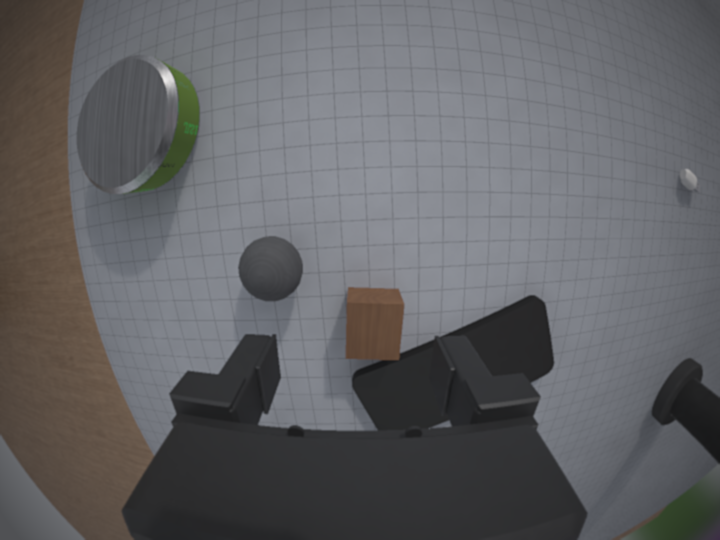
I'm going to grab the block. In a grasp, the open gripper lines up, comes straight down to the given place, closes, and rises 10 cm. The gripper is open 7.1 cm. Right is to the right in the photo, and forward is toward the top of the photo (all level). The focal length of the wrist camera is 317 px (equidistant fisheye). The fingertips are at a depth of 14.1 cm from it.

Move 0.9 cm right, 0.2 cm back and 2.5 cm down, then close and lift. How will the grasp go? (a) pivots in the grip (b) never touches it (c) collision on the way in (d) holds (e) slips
b

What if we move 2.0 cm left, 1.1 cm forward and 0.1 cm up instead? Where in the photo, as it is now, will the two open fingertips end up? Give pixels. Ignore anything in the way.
[233, 334] and [389, 338]
